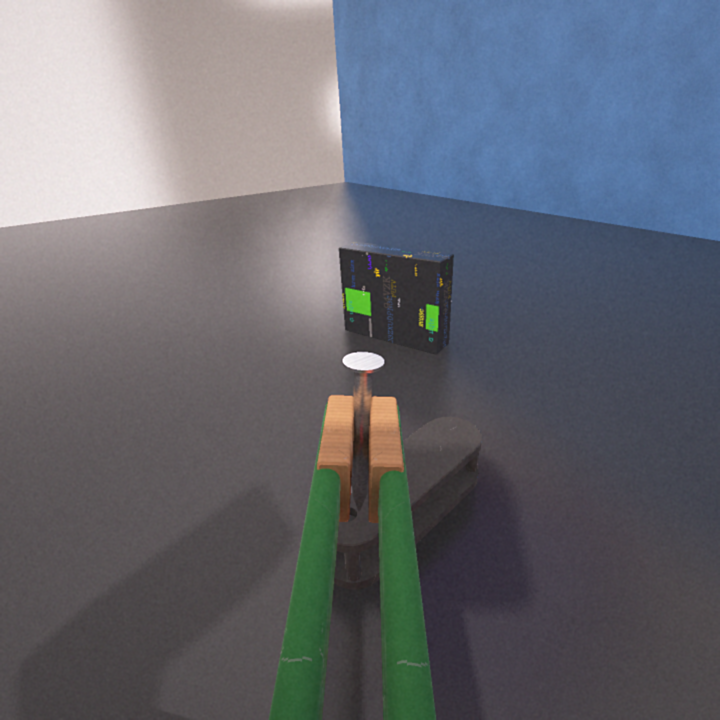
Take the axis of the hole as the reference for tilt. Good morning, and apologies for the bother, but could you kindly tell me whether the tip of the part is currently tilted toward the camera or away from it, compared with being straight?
Toward
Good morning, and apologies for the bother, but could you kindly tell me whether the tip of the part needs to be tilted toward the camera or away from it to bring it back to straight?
Away
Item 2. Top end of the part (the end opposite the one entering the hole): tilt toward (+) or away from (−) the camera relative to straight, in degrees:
-4°
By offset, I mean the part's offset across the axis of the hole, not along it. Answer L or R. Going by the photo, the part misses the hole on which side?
R
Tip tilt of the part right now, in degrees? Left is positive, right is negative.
+5°
